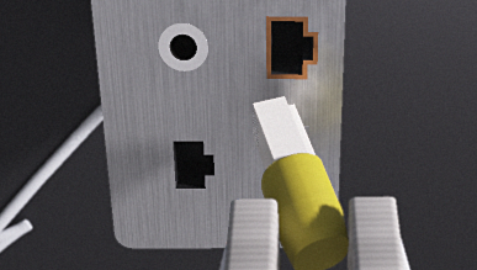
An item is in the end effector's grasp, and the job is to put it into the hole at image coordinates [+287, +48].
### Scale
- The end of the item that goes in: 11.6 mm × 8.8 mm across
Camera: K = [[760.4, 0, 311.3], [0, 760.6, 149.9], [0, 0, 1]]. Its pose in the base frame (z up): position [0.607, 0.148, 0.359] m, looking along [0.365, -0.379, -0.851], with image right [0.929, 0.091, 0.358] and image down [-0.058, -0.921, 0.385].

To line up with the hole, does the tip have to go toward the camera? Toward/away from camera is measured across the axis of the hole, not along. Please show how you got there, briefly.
Tip at [268, 116], hole at [287, 48]
Gap along the axis ≈ 11.3 mm
Pushed straight in, it lands at [269, 98]
Its miss has a component of 50.1 px away from the camera
Scale that way ≈ 4.39 px/mm
Offset = 50.1 / 4.39 = 11.4 mm
=> yes
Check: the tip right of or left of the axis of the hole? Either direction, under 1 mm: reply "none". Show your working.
Tip at [268, 116], hole at [287, 48]
Gap along the axis ≈ 11.3 mm
Pushed straight in, it lands at [269, 98]
Its miss has a component of 16.8 px left
Scale that way ≈ 4.6 px/mm
Offset = 16.8 / 4.6 = 3.7 mm
=> left
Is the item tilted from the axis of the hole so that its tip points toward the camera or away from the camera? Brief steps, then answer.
Tip at [268, 116]
30 mm back along its center line: [315, 238]
If it were straight, that would be at [265, 181]
The difference has a component of 71.8 px away from the camera
At about 4.94 px/mm, that's 71.8 / 4.94 = 14.5 mm
Its rear end leans asin(14.5 / 30) = 29° that way, so its tip points toward the camera
=> toward
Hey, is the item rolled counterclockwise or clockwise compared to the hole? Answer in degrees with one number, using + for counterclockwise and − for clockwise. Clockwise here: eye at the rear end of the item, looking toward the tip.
+4
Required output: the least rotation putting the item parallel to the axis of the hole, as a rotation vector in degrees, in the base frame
[-27, -21, -10]
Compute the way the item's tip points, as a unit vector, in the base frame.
[-0.06, 0.49, -0.87]
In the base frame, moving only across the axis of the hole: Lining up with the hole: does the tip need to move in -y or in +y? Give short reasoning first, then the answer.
Move right ≈ 3.6 mm, along [0.94, 0.05, 0.33]
Move away from the camera ≈ -11.4 mm, along [0.06, -1.00, -0.01]
y: 3.6 × 0.05 + -11.4 × -1.0 = 11.6 mm
=> +y
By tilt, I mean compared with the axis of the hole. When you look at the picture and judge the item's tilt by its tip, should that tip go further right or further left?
The tip should go further right.
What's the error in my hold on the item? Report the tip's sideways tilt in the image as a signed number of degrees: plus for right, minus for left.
-18°
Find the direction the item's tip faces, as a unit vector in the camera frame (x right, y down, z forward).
[-0.32, -0.78, 0.53]
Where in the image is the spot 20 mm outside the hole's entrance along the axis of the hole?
[287, 78]
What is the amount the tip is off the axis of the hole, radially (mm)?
12.0 mm
